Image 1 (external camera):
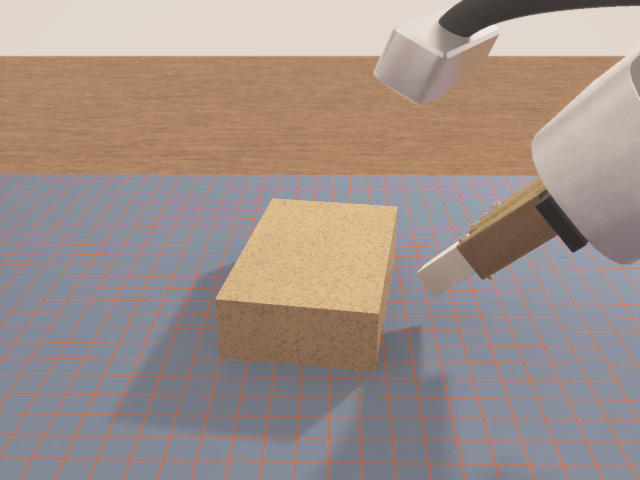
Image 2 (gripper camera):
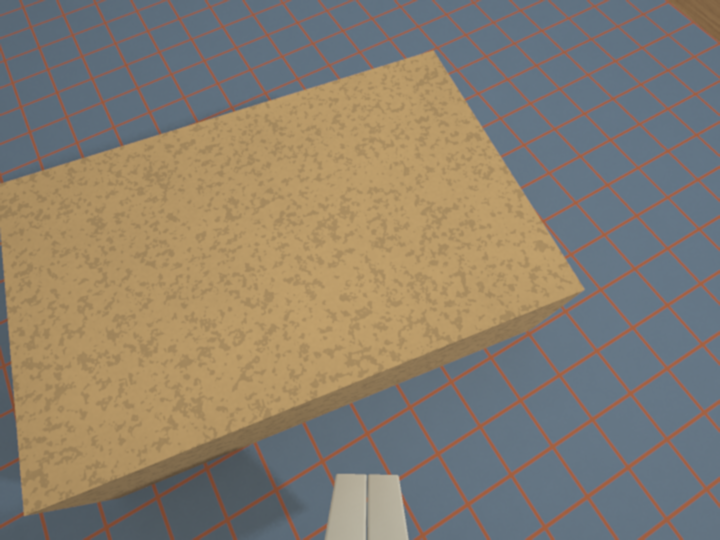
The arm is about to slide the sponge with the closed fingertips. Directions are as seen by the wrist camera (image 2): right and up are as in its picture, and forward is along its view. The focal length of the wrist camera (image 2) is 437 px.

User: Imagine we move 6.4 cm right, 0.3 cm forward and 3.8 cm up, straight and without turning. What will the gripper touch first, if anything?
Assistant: Nothing
